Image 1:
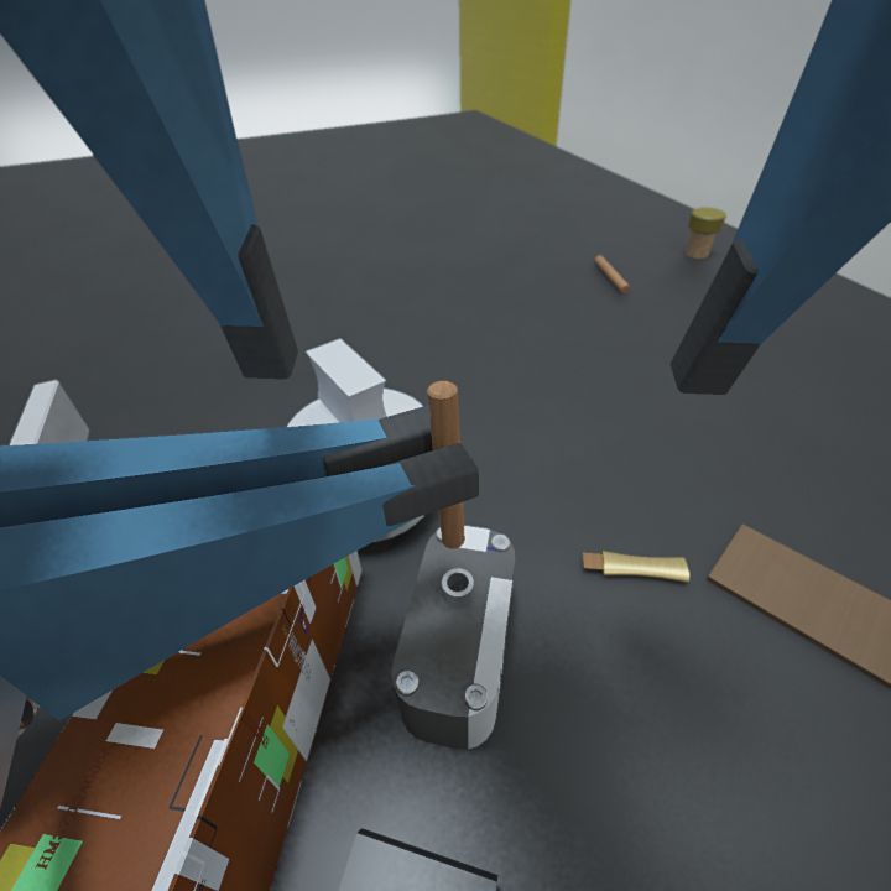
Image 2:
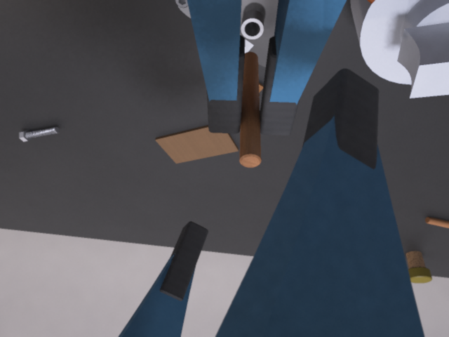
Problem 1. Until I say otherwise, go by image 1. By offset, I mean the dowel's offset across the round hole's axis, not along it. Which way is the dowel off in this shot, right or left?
It's off to the left.

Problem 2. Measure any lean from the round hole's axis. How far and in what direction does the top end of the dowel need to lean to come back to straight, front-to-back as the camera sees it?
3° toward the camera
